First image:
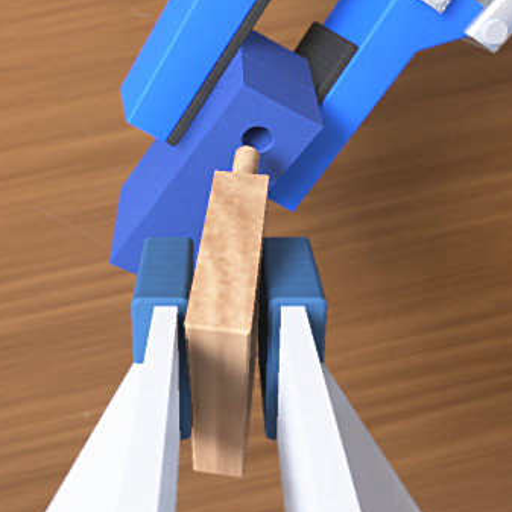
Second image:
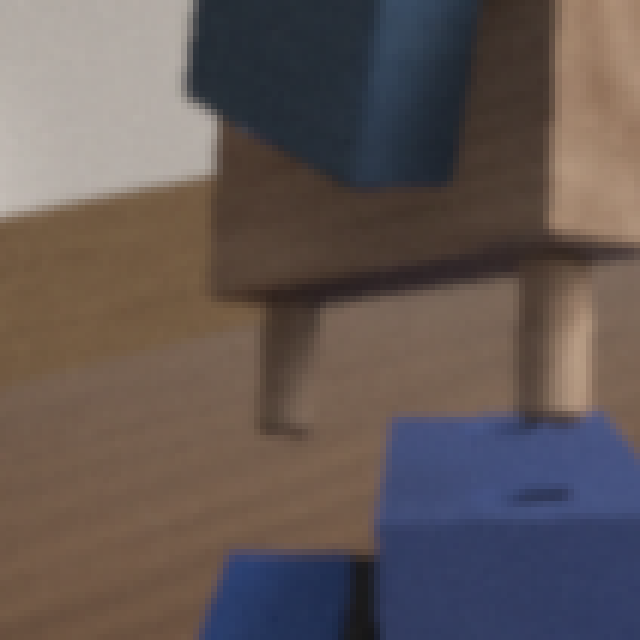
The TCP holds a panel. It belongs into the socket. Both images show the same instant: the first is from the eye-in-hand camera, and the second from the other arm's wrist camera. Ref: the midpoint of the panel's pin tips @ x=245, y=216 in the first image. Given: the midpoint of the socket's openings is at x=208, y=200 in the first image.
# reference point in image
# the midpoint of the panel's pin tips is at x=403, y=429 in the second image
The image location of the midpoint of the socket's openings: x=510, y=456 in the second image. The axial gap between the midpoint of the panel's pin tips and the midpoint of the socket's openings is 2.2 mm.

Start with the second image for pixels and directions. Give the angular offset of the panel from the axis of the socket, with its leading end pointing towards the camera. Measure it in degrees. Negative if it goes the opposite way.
10

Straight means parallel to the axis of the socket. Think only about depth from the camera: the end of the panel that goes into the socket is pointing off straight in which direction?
Toward the camera

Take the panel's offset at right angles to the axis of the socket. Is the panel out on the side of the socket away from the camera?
No

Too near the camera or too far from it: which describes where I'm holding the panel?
Too near the camera.

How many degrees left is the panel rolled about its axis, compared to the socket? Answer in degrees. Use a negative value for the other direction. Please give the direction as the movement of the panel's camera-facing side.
-32

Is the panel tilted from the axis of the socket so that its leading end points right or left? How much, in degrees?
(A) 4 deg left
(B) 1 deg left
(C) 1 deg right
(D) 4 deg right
A

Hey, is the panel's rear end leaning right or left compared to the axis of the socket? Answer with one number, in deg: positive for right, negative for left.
4
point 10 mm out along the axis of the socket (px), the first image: x=208, y=237
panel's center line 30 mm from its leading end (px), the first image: x=225, y=360
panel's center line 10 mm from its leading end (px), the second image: x=409, y=277
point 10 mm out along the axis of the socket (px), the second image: x=507, y=306
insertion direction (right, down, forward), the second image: [0.03, 0.99, 0.16]
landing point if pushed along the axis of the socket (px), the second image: x=404, y=463
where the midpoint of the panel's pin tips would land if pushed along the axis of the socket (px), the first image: x=245, y=208
